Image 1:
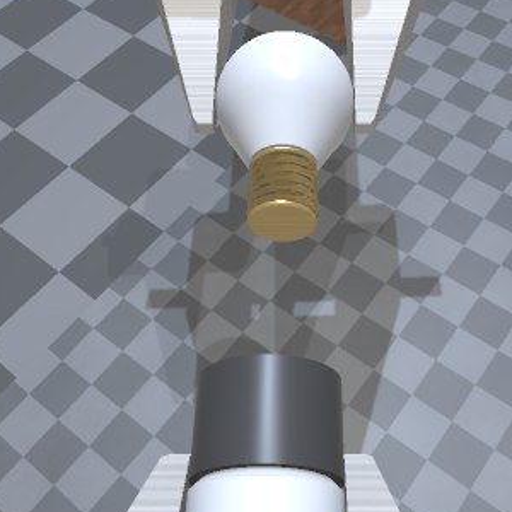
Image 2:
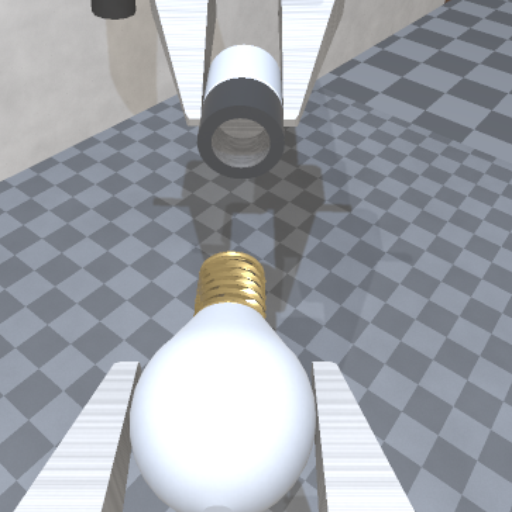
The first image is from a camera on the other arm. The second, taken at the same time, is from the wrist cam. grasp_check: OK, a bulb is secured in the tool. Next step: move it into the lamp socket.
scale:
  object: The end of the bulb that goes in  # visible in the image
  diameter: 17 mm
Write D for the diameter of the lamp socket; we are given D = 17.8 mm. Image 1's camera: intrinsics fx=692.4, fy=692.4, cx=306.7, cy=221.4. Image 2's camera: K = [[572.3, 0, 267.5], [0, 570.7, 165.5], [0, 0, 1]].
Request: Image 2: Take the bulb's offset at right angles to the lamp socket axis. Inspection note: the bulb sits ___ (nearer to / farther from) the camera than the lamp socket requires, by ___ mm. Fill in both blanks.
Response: Farther from, 11.5 mm
